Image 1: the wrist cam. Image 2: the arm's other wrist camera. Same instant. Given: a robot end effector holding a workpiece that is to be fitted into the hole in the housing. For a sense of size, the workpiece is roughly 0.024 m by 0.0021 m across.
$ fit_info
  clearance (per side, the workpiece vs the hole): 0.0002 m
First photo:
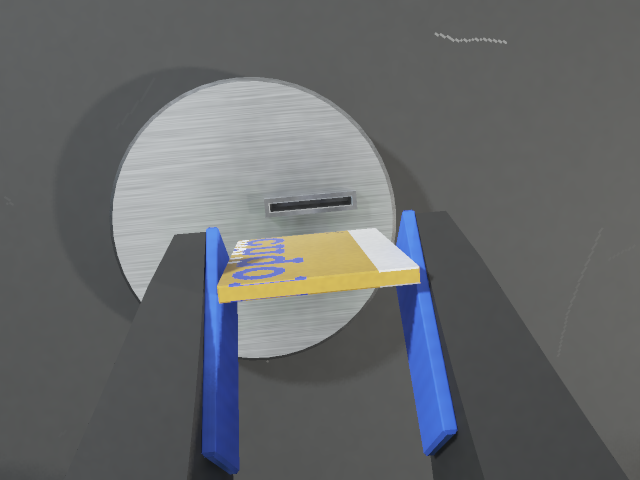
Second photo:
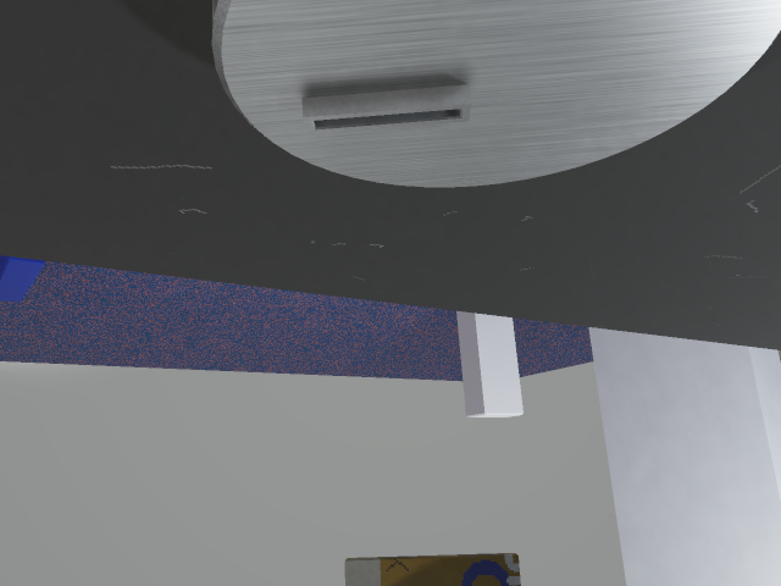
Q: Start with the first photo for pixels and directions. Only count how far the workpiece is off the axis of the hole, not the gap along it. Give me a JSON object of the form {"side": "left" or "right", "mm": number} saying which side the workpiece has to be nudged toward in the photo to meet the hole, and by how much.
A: {"side": "right", "mm": 1.9}

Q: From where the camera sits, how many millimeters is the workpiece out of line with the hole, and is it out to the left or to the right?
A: 1.9 mm, to the left

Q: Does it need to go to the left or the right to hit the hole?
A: right

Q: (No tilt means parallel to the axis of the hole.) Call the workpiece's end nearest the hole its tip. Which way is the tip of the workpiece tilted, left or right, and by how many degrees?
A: Left, 1.8 degrees

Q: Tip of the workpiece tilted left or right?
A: Left
